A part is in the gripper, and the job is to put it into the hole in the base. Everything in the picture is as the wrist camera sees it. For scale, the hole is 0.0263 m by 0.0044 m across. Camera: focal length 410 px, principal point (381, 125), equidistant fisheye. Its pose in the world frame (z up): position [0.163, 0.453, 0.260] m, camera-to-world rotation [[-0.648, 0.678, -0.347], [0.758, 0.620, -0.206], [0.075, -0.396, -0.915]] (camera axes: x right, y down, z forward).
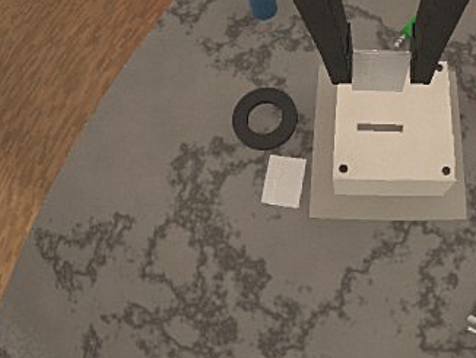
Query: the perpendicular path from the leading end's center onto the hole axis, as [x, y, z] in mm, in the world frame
[-0.8, 5.3, 0.0]

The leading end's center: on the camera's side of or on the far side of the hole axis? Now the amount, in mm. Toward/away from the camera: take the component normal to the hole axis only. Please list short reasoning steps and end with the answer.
Leading end at (377, 89), hole at (380, 127)
Gap along the axis ≈ 39.8 mm
Pushed straight in, it lands at (372, 122)
Its miss has a component of 3.5 px away from the camera
Scale that way ≈ 1.63 px/mm
Offset = 3.5 / 1.63 = 2.1 mm
=> 2.1 mm to the far side

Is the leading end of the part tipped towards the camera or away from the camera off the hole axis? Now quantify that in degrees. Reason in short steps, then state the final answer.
Leading end at (377, 89)
30 mm back along its center line: (382, 54)
If it were straight, that would be at (382, 54)
The difference has a component of 0.0 px towards the camera
At about 2.01 px/mm, that's 0.0 / 2.01 = 0.0 mm
Its back end leans asin(0.0 / 30) = 0° that way
=> 0°

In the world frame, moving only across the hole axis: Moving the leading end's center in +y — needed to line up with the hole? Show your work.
Move right ≈ 4.9 mm, along [-0.53, 0.85, 0.00]
Move away from the camera ≈ -2.1 mm, along [-0.85, -0.53, 0.00]
y: 4.9 × 0.85 + -2.1 × -0.53 = 5.3 mm
=> yes
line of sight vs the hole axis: 23°
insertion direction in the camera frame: [-0.08, 0.40, 0.92]
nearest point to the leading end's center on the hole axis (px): (386, 94)
